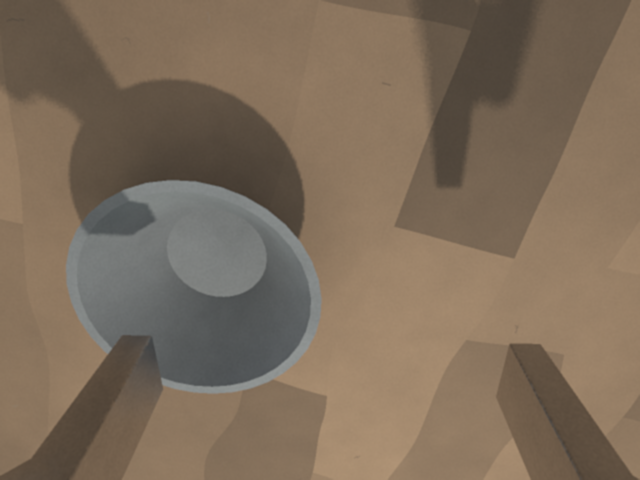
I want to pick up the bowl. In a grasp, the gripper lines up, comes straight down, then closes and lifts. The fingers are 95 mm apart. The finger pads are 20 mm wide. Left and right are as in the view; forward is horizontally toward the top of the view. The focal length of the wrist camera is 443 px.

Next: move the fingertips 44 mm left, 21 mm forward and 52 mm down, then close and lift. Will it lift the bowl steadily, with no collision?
Yes
